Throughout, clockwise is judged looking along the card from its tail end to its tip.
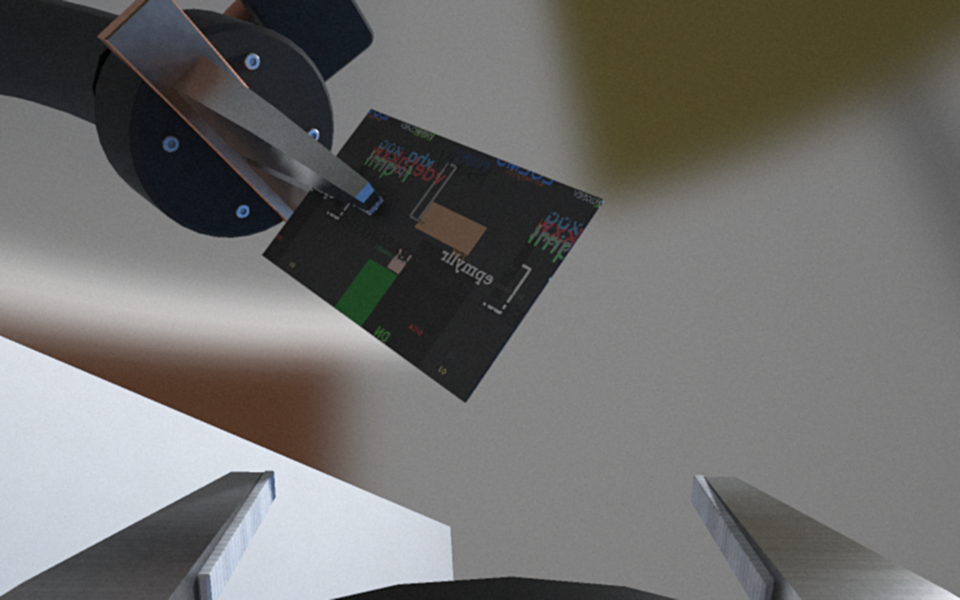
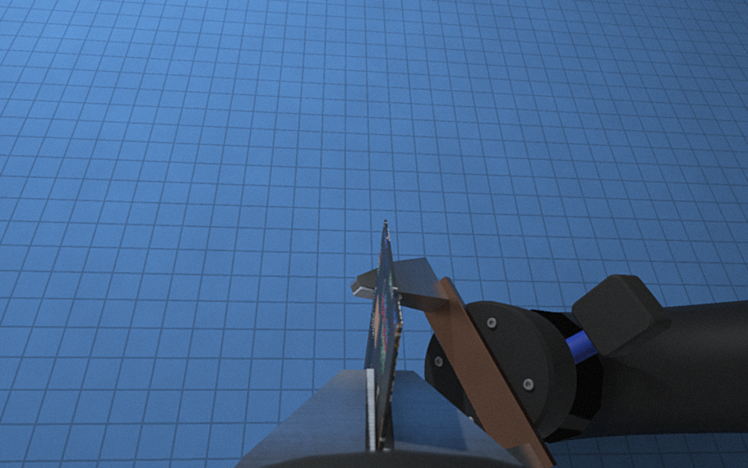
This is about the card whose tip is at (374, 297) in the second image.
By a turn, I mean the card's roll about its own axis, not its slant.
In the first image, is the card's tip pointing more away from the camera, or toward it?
toward
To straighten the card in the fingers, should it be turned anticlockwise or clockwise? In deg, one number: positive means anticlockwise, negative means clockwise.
+7
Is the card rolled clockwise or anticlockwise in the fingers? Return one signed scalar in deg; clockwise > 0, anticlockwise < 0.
+7
